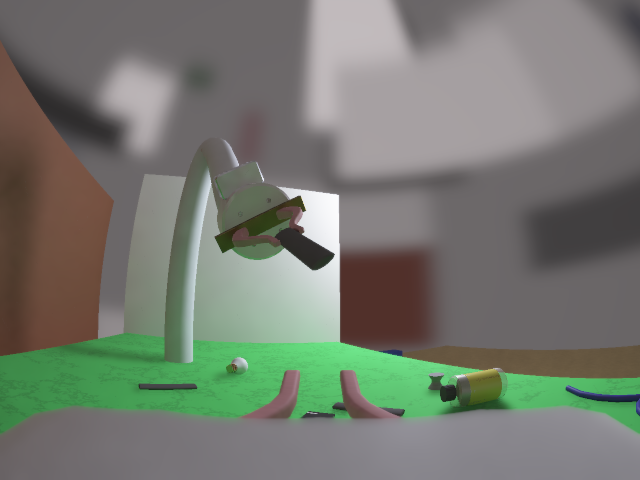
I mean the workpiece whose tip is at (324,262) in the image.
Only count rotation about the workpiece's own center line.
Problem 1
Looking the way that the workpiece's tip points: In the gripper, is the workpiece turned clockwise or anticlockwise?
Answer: Clockwise
